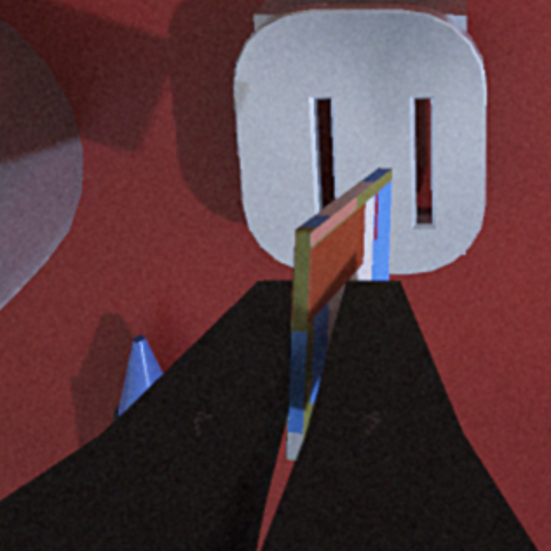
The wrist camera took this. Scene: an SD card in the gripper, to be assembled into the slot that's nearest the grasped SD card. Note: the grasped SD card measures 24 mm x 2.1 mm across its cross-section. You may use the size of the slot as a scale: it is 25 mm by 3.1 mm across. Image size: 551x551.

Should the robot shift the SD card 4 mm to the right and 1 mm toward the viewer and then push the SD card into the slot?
No. Tilt the SD card's rear end 12° to the right and 17° away from the viewer, pivoting on its leading end. Then make that move, and push it straight in.
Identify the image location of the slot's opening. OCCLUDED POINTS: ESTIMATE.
(422, 164)
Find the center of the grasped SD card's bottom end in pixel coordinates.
(383, 250)
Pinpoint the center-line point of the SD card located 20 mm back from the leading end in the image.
(336, 302)
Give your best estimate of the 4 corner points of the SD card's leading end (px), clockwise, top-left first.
(378, 167), (392, 168), (387, 334), (373, 333)
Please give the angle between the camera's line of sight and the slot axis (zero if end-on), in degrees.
30
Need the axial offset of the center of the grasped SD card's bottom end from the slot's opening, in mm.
24
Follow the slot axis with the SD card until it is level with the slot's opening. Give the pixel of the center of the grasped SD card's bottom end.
(398, 165)
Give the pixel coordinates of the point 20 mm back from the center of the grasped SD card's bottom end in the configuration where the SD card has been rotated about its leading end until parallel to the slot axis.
(364, 352)
